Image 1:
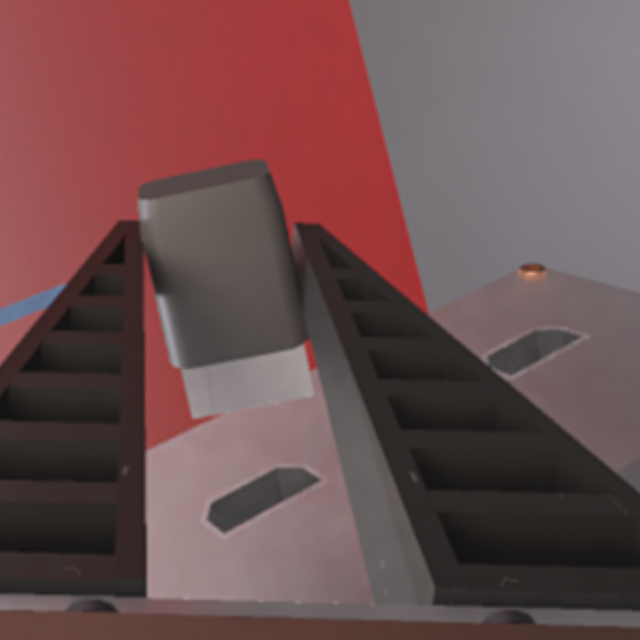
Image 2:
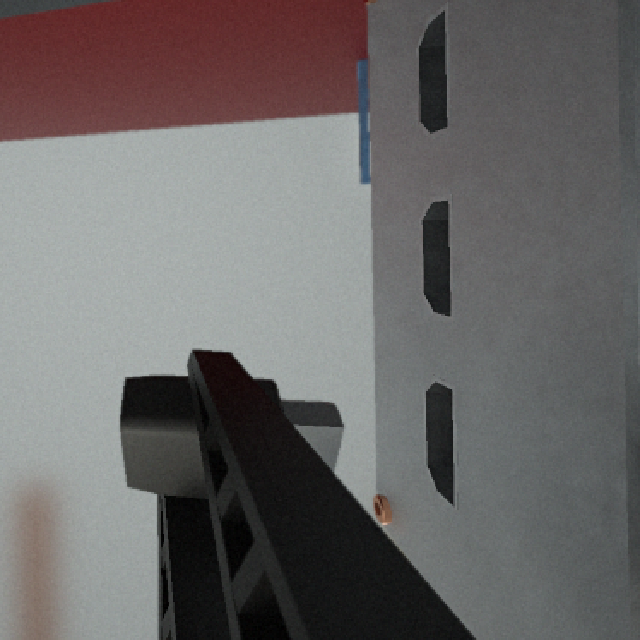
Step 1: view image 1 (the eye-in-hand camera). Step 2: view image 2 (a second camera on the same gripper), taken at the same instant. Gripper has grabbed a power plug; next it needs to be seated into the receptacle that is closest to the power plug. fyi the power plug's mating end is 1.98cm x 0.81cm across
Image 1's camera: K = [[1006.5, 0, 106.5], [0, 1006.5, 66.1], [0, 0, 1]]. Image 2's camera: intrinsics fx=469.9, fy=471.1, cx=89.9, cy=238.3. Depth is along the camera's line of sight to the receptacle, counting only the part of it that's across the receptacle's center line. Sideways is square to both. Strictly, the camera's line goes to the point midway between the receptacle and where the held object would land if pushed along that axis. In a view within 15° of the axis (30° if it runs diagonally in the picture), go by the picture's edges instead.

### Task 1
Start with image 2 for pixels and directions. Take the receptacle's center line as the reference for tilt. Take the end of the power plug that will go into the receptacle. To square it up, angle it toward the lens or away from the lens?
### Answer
Away from the lens
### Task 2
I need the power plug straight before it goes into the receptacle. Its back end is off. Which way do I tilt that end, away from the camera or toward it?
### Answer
Toward the camera.
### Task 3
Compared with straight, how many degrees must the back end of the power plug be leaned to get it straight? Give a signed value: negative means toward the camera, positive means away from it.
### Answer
-2°
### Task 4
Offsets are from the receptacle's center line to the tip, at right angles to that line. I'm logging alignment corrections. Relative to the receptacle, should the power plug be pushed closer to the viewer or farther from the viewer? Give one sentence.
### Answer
It should be pushed farther from the viewer.
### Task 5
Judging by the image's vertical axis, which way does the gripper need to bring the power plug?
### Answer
Up
